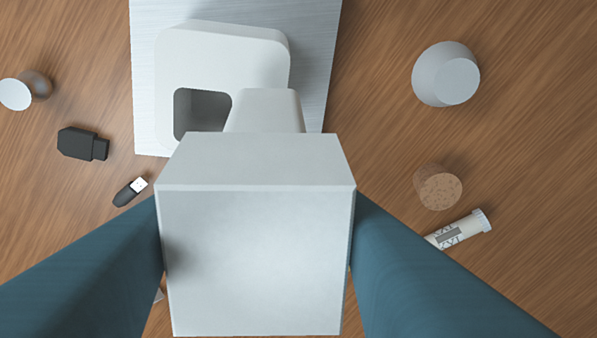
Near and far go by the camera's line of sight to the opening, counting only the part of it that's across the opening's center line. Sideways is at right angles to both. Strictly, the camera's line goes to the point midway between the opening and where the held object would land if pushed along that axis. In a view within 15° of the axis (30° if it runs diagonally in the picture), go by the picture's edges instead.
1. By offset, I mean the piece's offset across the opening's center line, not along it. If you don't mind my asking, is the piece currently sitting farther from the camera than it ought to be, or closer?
closer
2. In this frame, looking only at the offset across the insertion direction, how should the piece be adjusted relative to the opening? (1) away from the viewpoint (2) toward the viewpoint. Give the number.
1
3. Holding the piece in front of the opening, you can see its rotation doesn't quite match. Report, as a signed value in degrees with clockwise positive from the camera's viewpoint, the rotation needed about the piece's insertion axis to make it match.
+6 degrees
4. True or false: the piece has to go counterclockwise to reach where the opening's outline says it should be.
False.
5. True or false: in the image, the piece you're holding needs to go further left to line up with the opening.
True
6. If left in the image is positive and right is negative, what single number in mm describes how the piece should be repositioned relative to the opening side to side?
+33.9 mm
